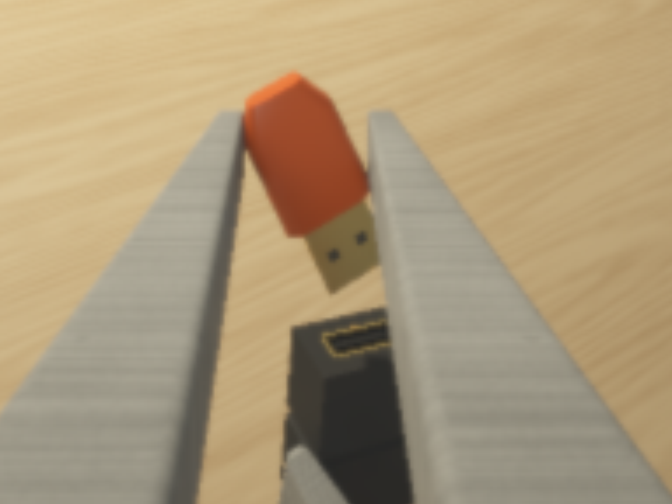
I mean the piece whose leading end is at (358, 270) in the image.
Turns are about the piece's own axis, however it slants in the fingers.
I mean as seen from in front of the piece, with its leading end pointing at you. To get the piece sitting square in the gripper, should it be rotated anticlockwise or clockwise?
Anticlockwise
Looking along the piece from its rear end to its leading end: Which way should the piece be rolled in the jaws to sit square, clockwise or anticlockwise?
Clockwise
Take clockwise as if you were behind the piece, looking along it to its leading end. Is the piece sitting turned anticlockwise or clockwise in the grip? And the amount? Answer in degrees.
Anticlockwise, 12 degrees
